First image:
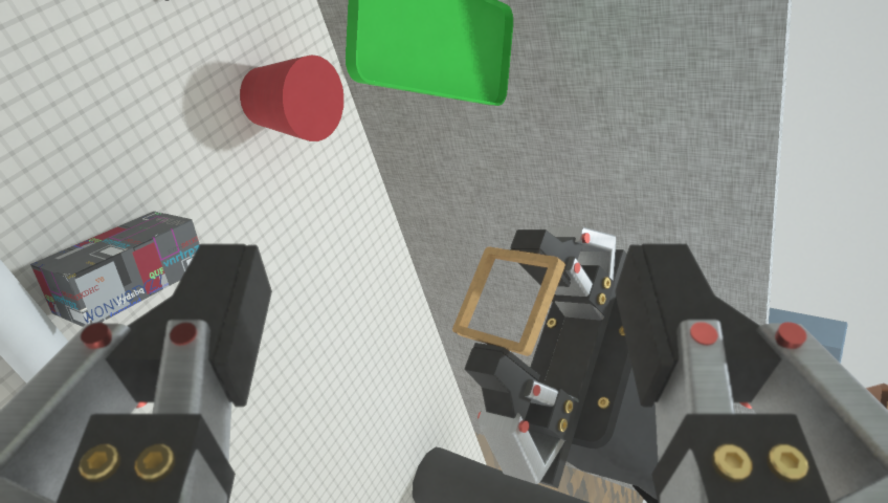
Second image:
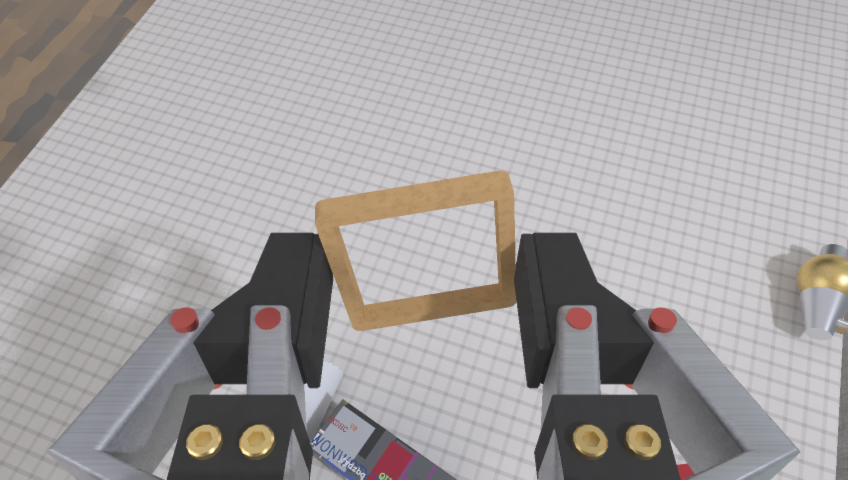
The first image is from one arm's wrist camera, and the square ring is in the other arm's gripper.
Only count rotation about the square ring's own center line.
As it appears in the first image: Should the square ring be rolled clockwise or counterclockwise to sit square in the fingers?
counterclockwise
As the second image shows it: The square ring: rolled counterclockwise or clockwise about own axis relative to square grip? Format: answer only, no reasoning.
counterclockwise
